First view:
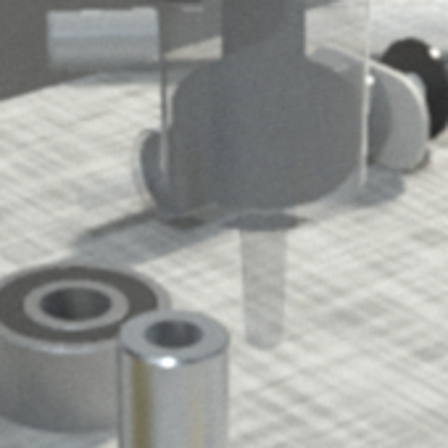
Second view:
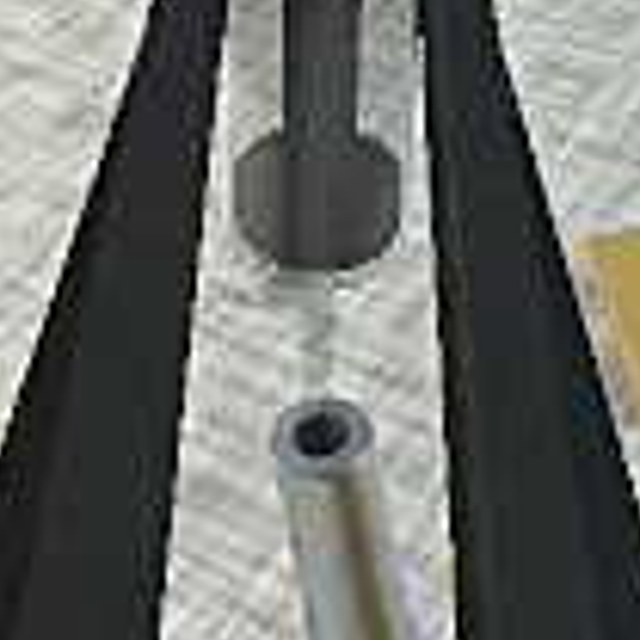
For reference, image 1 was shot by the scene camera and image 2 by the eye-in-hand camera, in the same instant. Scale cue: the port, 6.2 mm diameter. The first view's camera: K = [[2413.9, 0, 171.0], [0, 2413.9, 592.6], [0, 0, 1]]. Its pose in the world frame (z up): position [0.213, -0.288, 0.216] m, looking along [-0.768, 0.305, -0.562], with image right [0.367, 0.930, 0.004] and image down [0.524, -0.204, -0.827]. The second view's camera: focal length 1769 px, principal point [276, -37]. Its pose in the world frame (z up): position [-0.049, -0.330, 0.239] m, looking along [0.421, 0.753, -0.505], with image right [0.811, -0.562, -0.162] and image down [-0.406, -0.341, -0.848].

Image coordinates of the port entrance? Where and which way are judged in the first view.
[173, 334]
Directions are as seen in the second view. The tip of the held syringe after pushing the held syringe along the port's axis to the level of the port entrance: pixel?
[314, 374]
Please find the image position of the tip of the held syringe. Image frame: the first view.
[264, 338]
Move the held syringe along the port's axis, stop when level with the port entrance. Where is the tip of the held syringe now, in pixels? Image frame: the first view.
[264, 342]
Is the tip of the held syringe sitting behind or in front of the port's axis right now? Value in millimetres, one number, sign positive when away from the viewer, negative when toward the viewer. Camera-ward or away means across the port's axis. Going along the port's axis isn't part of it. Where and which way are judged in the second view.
9
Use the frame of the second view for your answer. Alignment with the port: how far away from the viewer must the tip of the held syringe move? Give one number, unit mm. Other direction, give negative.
-9
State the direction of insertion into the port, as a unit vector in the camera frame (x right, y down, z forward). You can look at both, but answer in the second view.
[0.16, 0.85, 0.50]
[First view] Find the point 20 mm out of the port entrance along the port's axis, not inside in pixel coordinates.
[174, 149]
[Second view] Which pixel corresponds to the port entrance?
[320, 435]
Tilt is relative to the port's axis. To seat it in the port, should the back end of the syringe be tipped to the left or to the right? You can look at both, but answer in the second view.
left
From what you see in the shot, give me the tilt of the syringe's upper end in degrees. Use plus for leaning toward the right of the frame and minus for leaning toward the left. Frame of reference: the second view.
10°
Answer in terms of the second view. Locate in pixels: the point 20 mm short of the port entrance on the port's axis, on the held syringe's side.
[290, 293]
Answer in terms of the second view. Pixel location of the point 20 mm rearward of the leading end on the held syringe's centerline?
[317, 228]
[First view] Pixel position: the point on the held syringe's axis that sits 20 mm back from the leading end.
[263, 169]
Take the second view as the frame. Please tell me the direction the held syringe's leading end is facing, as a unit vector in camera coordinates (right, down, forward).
[-0.01, 0.86, 0.51]
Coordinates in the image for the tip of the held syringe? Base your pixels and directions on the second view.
[314, 370]
